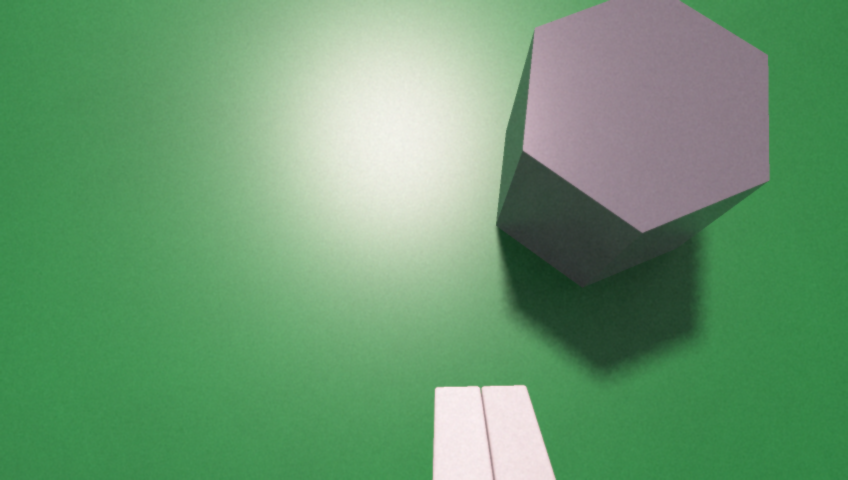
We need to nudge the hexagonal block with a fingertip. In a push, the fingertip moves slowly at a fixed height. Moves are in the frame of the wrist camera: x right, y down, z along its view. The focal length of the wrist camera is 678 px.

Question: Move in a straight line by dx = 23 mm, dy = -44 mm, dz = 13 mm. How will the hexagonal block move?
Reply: It slides along with almost no turn.

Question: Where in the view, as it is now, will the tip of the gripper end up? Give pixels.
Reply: (595, 185)

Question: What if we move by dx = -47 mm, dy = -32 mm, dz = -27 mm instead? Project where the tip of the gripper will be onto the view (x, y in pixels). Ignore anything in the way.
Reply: (140, 251)
